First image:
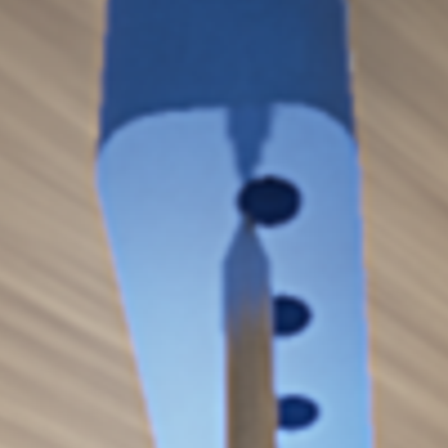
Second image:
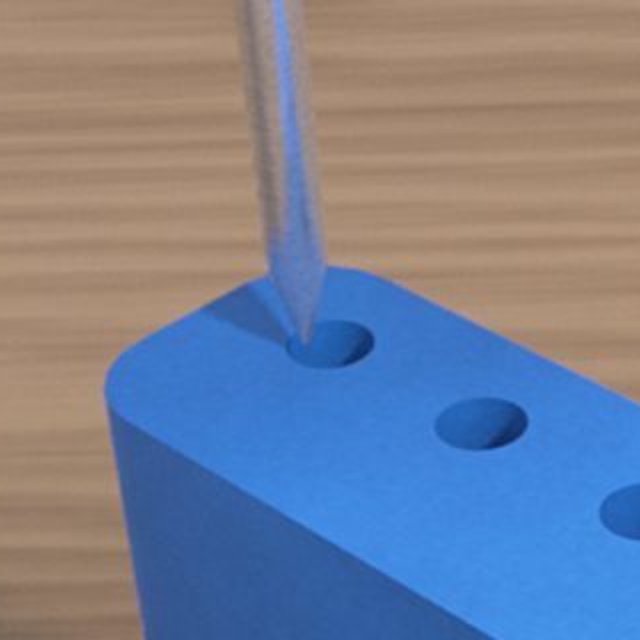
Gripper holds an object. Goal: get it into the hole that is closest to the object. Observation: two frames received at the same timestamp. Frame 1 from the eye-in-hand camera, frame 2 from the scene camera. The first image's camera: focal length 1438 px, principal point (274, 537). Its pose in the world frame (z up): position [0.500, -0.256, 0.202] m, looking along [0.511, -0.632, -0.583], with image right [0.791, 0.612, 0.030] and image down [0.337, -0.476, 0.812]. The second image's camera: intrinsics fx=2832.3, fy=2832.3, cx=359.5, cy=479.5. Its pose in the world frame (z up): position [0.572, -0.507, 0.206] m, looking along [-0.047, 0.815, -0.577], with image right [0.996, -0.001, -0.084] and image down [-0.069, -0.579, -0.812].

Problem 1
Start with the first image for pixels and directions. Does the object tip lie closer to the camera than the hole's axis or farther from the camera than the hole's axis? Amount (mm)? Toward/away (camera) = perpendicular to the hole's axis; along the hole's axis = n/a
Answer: 0 mm
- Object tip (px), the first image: (245, 215)
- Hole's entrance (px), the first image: (269, 202)
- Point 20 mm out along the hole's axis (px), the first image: (275, 352)
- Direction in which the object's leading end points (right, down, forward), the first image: [-0.03, -0.81, 0.58]
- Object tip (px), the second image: (305, 341)
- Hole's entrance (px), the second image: (330, 344)
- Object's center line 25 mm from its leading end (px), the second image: (270, 33)
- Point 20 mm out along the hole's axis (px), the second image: (304, 104)
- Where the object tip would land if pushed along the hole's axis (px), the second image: (307, 358)
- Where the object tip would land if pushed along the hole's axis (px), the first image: (244, 204)
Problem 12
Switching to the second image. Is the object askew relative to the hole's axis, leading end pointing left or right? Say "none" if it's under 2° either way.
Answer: none
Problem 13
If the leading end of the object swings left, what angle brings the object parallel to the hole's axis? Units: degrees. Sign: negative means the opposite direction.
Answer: 0
